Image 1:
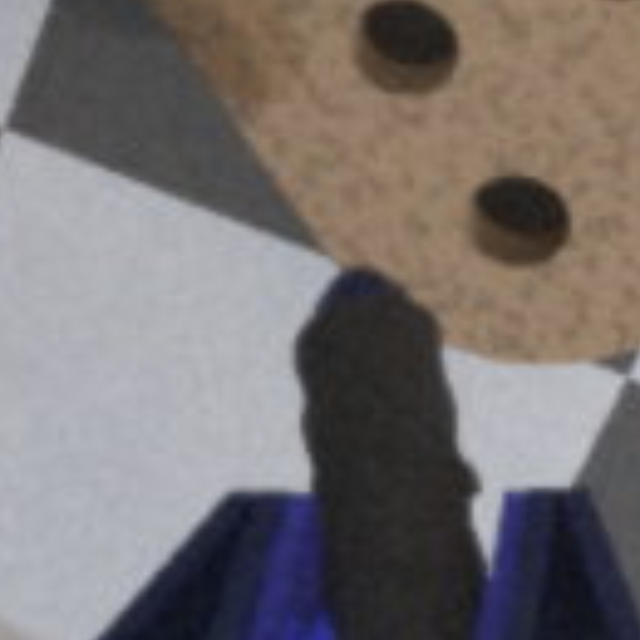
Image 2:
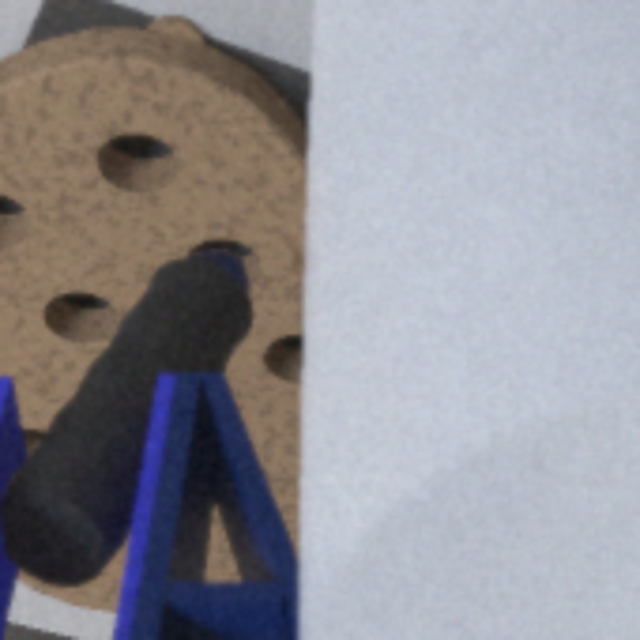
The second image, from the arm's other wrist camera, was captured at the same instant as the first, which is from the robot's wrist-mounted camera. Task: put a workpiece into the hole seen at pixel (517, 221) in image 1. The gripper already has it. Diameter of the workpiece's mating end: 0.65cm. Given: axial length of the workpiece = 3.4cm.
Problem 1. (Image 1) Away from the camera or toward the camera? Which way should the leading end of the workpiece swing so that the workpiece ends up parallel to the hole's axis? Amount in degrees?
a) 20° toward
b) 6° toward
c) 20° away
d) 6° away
d

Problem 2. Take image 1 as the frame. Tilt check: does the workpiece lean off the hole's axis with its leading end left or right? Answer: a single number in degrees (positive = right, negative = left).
-18

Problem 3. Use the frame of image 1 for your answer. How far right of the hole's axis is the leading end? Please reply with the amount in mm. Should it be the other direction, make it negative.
-8.6

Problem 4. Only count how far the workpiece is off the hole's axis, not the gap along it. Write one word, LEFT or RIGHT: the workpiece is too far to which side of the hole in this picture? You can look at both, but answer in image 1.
LEFT
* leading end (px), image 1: (359, 290)
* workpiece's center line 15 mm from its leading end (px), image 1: (385, 455)
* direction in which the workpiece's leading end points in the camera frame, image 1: [-0.27, -0.60, 0.75]
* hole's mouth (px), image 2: (137, 163)
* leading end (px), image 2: (224, 268)
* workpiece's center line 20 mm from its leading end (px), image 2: (131, 412)
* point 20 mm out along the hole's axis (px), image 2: (108, 330)
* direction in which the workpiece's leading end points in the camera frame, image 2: [0.25, -0.47, 0.85]
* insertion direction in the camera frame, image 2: [-0.01, -0.65, 0.76]
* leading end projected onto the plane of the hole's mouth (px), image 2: (234, 175)
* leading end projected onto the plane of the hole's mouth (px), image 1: (390, 202)
